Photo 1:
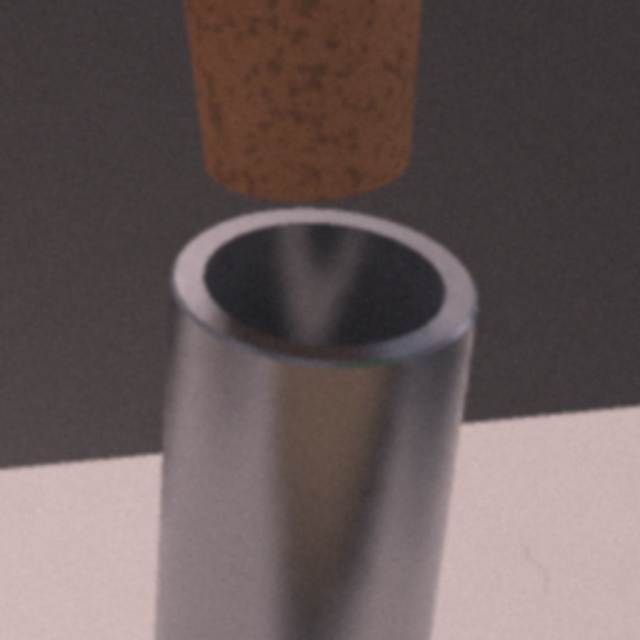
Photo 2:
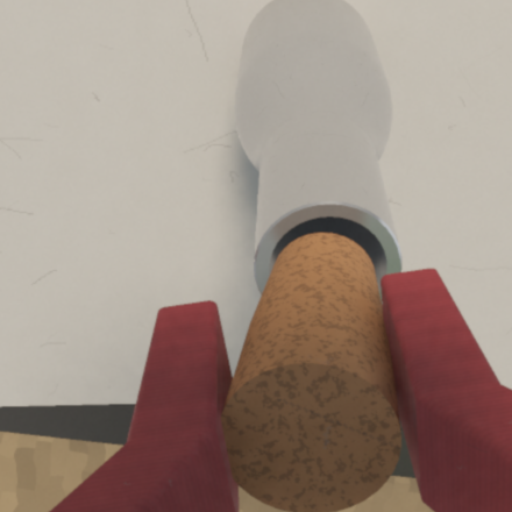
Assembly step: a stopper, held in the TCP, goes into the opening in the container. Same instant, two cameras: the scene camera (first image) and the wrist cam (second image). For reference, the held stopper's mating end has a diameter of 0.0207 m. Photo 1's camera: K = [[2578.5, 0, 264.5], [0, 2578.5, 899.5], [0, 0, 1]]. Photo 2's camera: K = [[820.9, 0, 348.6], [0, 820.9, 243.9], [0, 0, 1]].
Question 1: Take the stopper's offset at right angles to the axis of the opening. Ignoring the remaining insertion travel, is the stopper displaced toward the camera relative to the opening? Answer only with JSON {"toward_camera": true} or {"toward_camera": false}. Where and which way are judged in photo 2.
{"toward_camera": true}
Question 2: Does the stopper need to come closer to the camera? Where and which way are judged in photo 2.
No.
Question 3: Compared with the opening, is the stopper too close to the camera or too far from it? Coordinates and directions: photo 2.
Too close
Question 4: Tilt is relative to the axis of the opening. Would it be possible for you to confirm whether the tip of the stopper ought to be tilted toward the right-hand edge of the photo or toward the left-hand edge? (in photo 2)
It ought to be tilted toward the left-hand edge.
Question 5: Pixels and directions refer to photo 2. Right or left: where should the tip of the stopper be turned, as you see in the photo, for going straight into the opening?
left
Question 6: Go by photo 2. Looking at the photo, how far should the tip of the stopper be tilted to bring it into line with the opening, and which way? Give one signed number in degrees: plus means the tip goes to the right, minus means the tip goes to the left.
-4°
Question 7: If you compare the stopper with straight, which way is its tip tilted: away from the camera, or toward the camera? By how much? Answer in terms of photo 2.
Away from the camera, 6 degrees
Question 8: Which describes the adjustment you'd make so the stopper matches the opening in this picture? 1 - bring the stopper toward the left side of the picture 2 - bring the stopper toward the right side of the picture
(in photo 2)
2
